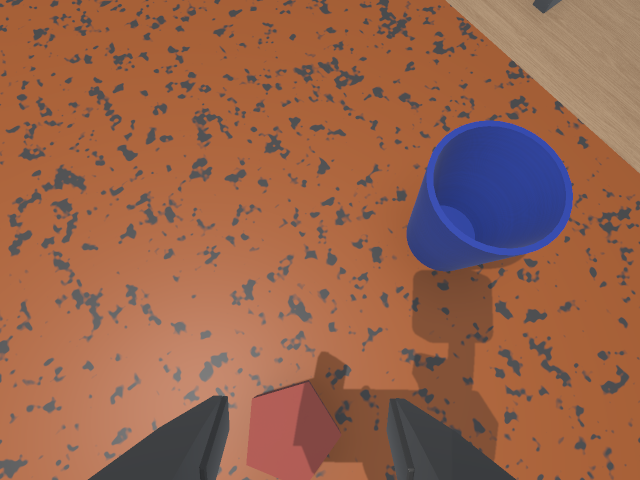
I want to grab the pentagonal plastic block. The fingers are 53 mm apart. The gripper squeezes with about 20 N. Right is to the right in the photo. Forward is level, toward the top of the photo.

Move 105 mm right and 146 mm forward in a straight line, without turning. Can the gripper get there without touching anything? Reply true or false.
true
